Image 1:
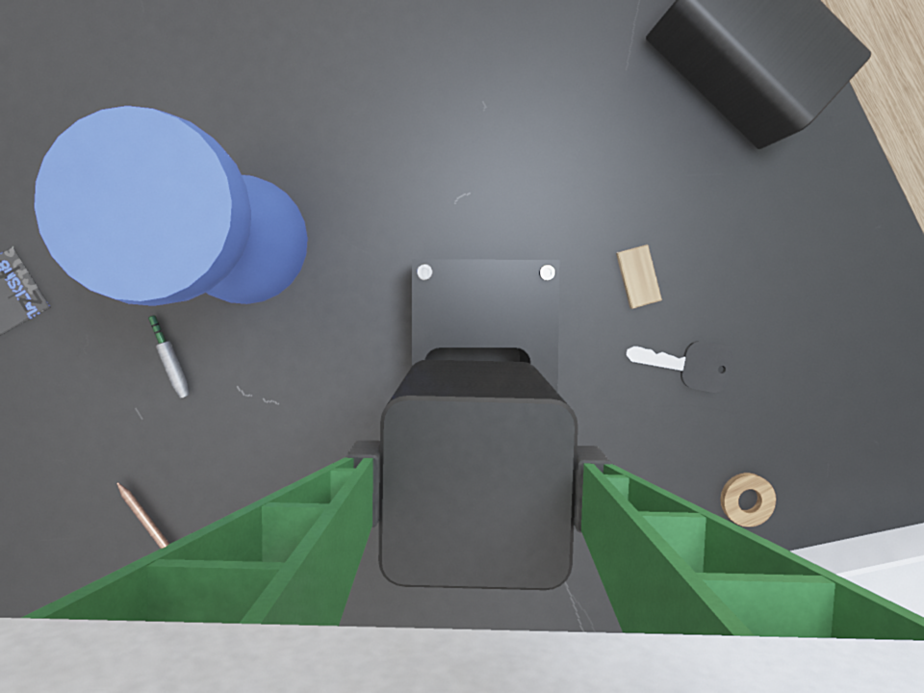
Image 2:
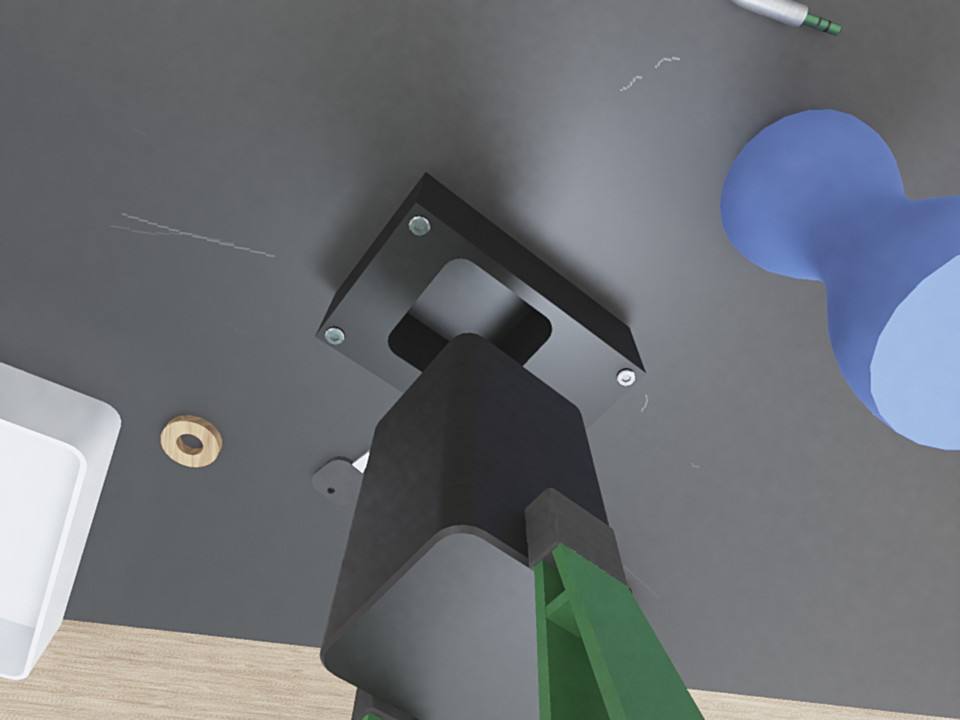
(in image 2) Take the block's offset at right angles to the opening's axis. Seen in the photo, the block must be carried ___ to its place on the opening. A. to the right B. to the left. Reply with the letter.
B
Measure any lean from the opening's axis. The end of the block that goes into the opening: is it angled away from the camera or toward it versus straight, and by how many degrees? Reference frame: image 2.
Away from the camera, 3°
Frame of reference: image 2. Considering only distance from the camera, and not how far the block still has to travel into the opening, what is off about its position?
It is too close to the camera
